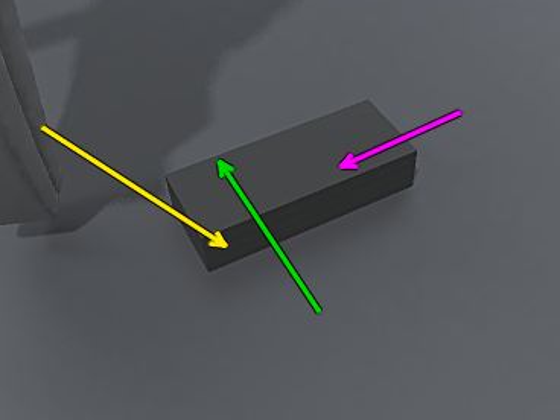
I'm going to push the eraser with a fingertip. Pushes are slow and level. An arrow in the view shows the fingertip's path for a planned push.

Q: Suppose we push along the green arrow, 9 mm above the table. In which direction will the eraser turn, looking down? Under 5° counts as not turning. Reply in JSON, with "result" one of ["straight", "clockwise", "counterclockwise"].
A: {"result": "clockwise"}
